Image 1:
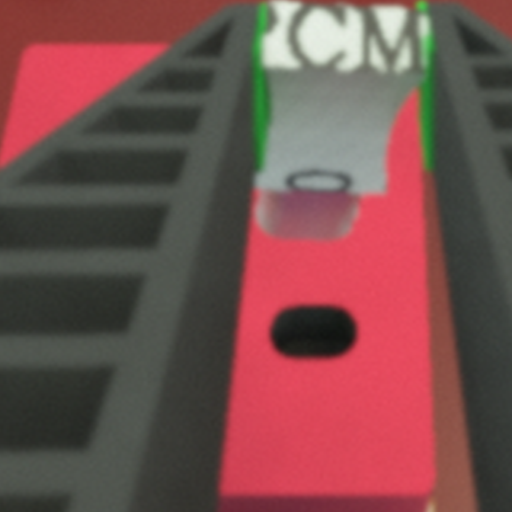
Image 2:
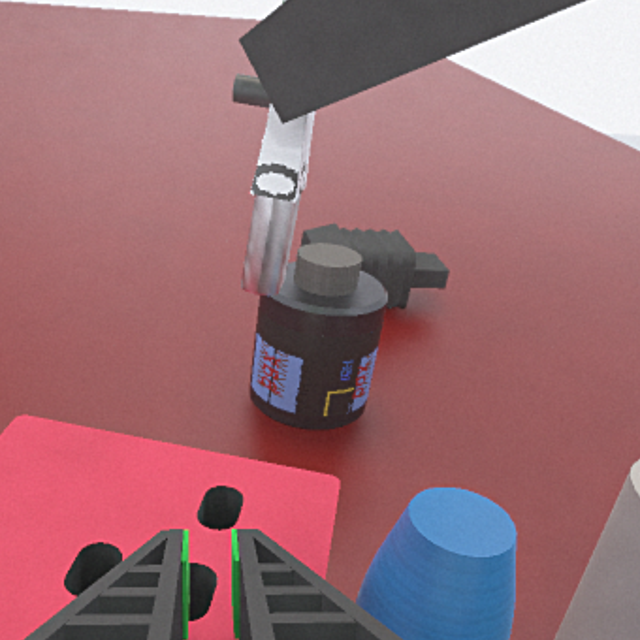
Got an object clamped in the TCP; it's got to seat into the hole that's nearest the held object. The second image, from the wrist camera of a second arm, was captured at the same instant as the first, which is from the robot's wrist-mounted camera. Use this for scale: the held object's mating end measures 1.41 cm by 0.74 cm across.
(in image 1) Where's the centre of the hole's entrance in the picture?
(313, 331)

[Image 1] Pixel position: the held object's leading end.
(305, 215)

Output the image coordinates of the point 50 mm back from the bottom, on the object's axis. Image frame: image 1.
(346, 37)

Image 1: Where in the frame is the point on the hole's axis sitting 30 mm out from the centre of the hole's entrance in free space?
(309, 262)

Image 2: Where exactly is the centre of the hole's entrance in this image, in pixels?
(220, 507)

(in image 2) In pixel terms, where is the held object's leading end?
(262, 284)

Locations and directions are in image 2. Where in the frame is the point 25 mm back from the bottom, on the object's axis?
(286, 148)

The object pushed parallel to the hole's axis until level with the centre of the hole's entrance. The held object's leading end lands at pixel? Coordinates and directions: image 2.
(237, 510)

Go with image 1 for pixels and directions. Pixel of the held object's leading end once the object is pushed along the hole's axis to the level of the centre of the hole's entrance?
(314, 353)

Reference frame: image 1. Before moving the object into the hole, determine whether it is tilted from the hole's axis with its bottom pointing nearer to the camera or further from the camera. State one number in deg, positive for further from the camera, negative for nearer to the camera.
3

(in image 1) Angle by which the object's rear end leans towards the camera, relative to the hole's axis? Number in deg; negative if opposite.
3

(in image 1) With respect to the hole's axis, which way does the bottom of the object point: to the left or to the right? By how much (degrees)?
Left, 7°

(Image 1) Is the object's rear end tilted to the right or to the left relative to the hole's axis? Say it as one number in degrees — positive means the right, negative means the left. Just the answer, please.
7

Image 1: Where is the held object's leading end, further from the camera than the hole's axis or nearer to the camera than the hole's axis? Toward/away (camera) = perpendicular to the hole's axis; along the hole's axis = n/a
Nearer

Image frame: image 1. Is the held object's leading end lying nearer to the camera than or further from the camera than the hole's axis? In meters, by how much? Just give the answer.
Nearer, 0.004 m
